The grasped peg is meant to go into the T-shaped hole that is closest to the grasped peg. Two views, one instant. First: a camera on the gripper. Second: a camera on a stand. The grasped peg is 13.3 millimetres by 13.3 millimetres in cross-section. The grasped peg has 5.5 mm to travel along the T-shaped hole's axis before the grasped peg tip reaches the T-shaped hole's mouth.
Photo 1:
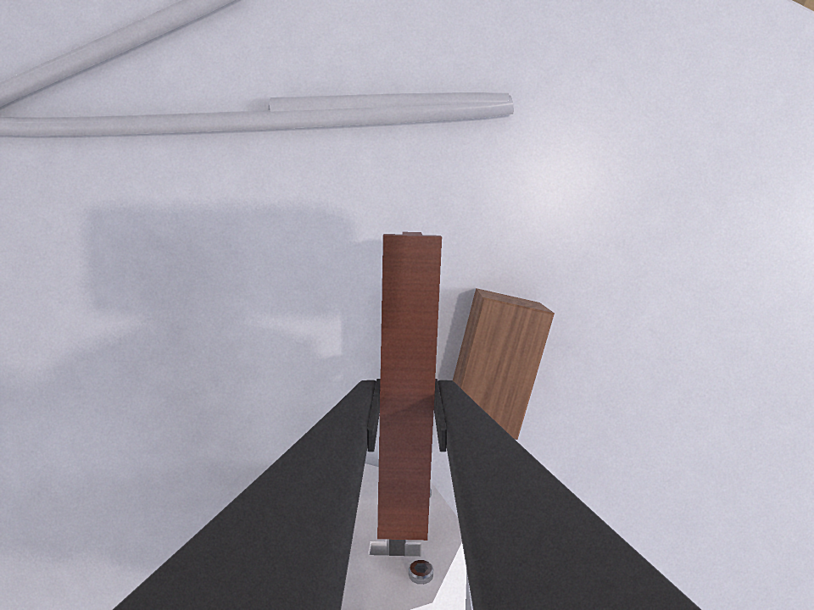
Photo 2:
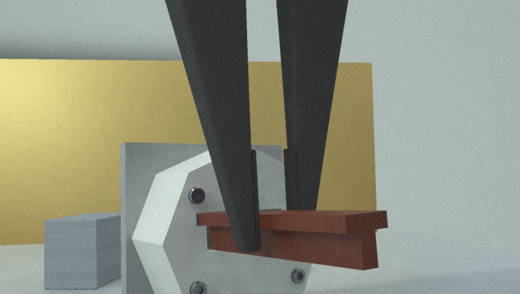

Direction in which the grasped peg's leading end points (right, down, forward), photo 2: [-0.52, 0.09, 0.85]
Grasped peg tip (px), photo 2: (216, 230)
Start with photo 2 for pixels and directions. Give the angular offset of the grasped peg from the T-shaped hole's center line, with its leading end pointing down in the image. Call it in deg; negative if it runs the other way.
2
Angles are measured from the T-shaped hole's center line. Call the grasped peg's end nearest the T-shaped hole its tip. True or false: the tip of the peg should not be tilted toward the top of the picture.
False
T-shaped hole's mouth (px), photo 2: (213, 231)
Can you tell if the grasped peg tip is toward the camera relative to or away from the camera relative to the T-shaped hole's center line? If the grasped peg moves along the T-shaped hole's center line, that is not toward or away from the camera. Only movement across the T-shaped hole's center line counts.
Toward
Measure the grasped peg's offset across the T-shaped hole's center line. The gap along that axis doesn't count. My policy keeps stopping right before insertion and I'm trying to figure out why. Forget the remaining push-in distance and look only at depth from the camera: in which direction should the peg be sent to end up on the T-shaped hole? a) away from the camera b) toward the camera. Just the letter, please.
a
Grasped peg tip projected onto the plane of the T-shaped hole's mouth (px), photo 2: (209, 229)
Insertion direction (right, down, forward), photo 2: [-0.55, 0.06, 0.84]
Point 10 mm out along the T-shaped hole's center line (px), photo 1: (396, 505)
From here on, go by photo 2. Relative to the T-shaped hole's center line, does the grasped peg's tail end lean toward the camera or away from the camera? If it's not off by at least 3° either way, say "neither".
neither
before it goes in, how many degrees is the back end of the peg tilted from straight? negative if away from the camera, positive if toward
+2°
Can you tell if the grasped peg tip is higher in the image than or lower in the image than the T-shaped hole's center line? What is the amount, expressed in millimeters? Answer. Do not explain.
Higher, 0.6 mm
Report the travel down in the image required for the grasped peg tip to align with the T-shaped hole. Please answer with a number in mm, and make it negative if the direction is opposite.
0.6
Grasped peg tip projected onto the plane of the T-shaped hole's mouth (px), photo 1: (402, 539)
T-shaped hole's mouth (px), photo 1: (396, 537)
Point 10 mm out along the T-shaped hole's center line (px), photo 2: (227, 233)
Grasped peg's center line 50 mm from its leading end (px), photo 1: (408, 352)
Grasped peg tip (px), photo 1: (402, 522)
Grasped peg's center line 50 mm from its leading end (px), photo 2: (296, 235)
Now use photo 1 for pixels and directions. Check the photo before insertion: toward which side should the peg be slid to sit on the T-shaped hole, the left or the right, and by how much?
The left, 1.8 mm
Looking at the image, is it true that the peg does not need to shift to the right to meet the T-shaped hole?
Yes
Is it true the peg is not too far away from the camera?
Yes
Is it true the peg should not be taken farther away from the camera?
No
